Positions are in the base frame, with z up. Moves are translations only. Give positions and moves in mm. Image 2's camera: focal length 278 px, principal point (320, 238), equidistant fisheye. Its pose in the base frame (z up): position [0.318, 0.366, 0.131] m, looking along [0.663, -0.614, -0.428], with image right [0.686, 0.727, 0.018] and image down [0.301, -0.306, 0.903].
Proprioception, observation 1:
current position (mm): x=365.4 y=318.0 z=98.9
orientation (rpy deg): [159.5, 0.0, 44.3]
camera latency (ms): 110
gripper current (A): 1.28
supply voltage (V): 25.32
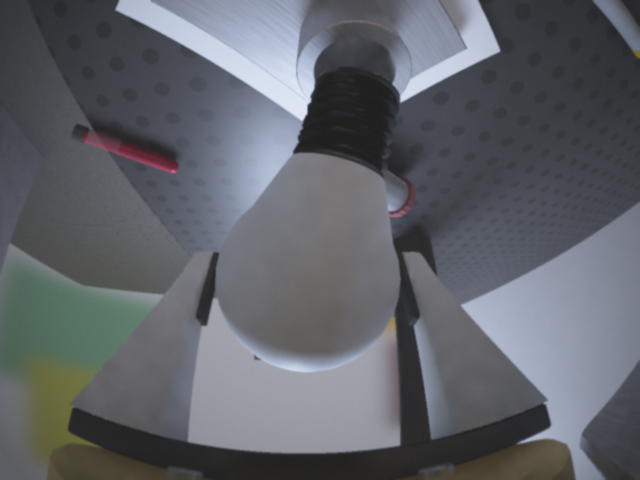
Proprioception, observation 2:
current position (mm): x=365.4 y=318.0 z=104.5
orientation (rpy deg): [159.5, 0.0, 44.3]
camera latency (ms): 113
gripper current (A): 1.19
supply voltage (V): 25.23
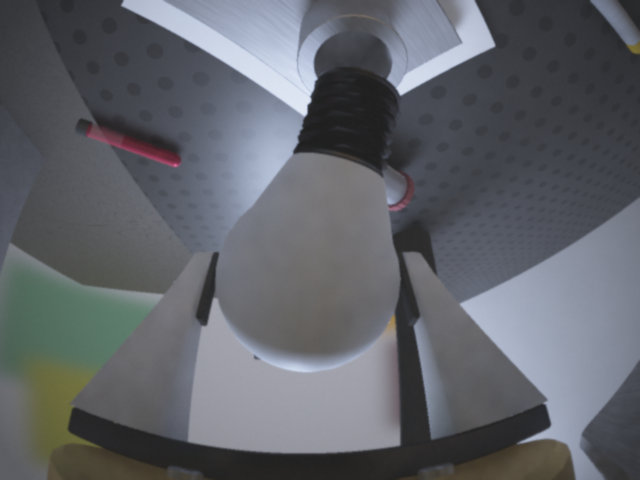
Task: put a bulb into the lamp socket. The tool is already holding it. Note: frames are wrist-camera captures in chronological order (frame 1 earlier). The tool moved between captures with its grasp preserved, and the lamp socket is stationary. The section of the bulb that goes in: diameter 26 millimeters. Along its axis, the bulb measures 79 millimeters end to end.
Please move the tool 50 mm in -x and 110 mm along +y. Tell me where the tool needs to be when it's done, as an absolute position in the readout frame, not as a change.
x=315.4 y=428.0 z=104.5

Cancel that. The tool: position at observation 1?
x=365.4 y=318.0 z=98.9

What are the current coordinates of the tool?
x=365.4 y=318.0 z=104.5
